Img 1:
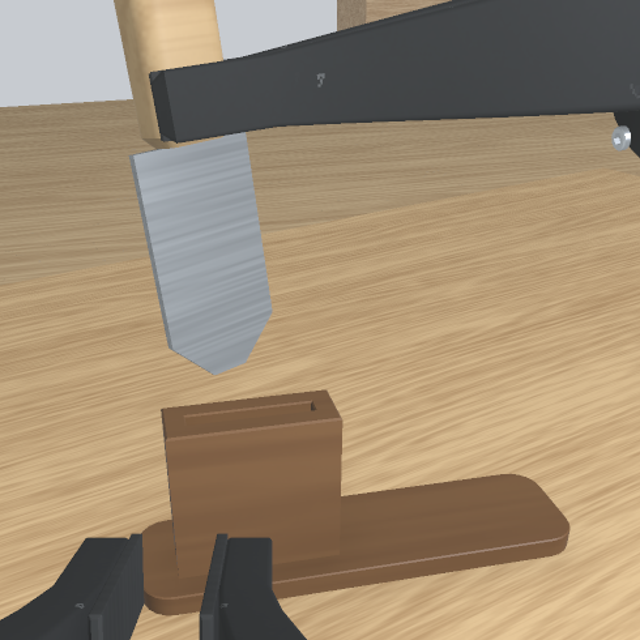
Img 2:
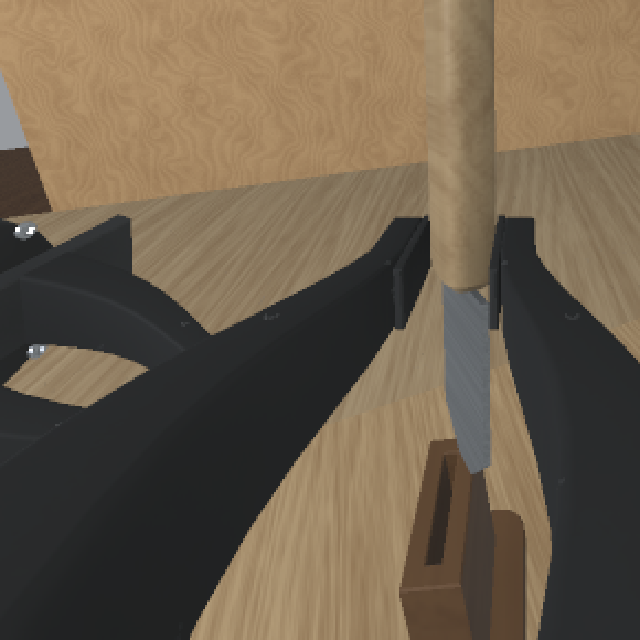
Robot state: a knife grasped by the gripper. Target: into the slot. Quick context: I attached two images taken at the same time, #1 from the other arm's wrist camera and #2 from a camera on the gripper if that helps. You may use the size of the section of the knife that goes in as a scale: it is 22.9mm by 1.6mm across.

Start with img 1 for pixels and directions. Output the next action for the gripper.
Tilt the knife's tail end 7° right and 6° to the near side, pivoting on its tip. Twist it 28° clockwise, as seen from its tail end. Move the knife 3.6 mm right and 5.4 mm to the near side. Then slide it straight in.

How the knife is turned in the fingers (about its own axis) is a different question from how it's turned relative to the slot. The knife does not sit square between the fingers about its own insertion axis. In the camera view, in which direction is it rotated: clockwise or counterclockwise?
Counterclockwise

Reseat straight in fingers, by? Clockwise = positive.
+28°
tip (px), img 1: (229, 368)
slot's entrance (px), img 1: (250, 412)
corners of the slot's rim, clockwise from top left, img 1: (184, 416), (311, 401), (315, 409), (186, 424)
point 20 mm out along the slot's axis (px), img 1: (246, 316)
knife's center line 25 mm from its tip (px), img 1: (206, 240)
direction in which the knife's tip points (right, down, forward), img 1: [0.14, 0.91, 0.38]
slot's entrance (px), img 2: (443, 502)
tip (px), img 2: (466, 462)
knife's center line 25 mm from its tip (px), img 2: (464, 355)
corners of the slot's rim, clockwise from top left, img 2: (444, 453), (457, 451), (441, 562), (425, 564)
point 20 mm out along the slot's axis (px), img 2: (428, 426)
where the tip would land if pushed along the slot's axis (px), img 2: (471, 487)
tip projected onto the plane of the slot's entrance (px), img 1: (231, 399)

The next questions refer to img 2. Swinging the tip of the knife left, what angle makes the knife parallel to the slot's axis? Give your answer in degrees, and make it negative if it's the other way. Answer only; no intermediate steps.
-8

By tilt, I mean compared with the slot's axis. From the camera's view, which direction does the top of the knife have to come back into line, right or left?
Left

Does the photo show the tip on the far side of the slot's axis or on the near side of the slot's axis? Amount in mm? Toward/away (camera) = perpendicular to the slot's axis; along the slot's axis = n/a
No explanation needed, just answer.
1.0 mm to the far side

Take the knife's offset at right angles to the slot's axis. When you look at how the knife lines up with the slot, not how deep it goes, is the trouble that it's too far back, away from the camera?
Yes
